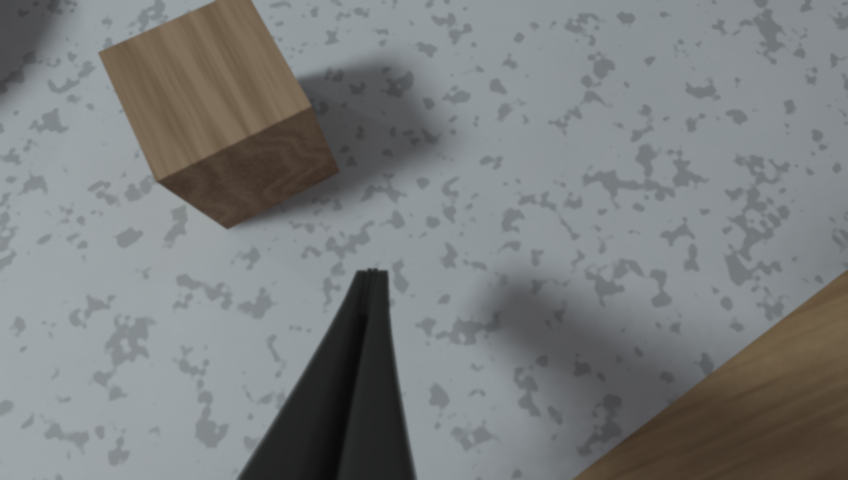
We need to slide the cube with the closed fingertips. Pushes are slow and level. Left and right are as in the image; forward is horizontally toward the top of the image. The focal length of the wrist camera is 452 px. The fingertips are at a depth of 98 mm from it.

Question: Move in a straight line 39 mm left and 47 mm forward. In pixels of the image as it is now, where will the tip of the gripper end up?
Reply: (220, 107)

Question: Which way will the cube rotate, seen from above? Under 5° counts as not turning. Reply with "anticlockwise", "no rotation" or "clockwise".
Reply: no rotation
